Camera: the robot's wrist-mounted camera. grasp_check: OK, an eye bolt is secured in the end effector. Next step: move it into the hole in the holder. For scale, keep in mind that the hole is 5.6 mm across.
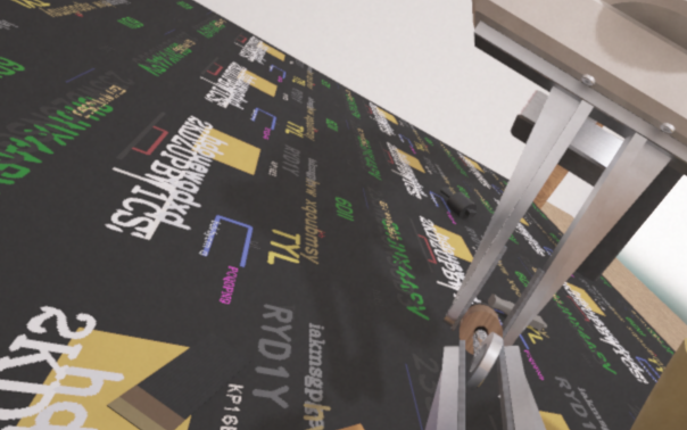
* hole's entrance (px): (481, 333)
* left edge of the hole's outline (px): (473, 333)
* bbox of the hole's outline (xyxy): [473, 325, 488, 341]
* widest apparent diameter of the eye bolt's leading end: 15 px
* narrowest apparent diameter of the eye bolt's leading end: 14 px
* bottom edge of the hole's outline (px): (481, 341)
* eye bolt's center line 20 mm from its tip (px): (482, 353)
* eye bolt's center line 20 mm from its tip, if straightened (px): (482, 353)
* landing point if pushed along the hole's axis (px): (479, 330)
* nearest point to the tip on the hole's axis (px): (482, 341)
